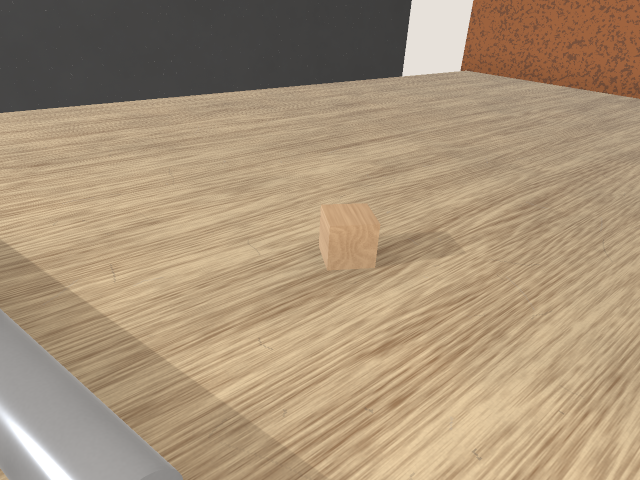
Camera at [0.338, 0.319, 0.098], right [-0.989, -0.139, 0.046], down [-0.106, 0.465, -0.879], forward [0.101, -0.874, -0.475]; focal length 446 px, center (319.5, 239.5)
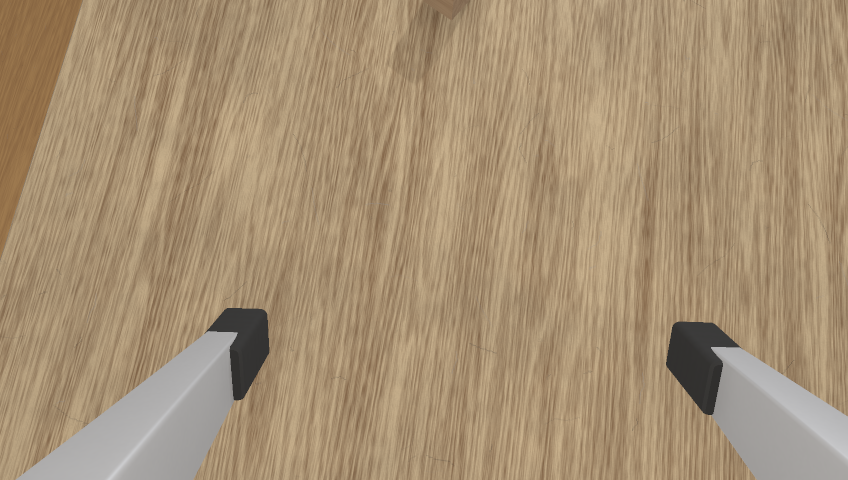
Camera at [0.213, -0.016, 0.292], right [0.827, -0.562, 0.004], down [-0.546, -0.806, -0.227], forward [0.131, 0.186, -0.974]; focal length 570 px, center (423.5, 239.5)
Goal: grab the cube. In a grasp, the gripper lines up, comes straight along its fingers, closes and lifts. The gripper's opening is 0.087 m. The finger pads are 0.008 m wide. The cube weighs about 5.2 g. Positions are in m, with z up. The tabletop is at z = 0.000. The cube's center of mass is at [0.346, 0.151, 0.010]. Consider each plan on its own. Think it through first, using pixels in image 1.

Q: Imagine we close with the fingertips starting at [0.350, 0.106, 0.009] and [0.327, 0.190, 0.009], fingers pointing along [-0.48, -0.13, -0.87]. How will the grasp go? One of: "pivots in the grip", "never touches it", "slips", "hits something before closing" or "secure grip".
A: Open fingertips: [346, 196] and [390, 295]
Their height above the table: 0.009 m
Way in: clear.
The fingers overlap it by 0.015 m from their tips.
Width at the pads: 0.020 m
Once gripped, the pads press on it head-on.
Weight: about 5.2 g
Center of mass: [347, 235]
The pads can hold that.
Answer: secure grip

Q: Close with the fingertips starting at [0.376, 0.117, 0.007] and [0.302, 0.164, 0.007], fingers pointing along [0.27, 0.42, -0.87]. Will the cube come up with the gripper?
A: Open fingertips: [293, 204] and [454, 269]
Their height above the table: 0.007 m
Way in: clear.
The fingers overlap it by 0.011 m from their tips.
They meet a corner or a slope.
That's too steep for friction to hold.
Answer: No

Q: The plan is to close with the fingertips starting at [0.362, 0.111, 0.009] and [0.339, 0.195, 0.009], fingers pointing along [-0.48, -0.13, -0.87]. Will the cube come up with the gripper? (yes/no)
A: Open fingertips: [322, 198] and [356, 299]
Their height above the table: 0.009 m
Way in: clear.
The fingers overlap it by 0.013 m from their tips.
Width at the pads: 0.020 m
Once gripped, the pads press on it head-on.
Weight: about 5.2 g
Center of mass: [347, 235]
The pads can hold that.
Answer: yes

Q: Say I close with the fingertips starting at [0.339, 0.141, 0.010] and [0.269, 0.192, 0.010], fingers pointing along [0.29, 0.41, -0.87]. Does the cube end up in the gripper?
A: Open fingertips: [363, 227] and [571, 319]
Their height above the table: 0.010 m
Way in: a finger hits the cube at [366, 203].
Answer: No.

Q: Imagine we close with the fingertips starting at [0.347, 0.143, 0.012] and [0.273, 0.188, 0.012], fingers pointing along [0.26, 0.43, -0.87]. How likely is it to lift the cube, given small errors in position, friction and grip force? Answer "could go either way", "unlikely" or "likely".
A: Open fingertips: [345, 223] and [557, 304]
Their height above the table: 0.012 m
Way in: a finger hits the cube at [349, 205].
Answer: unlikely
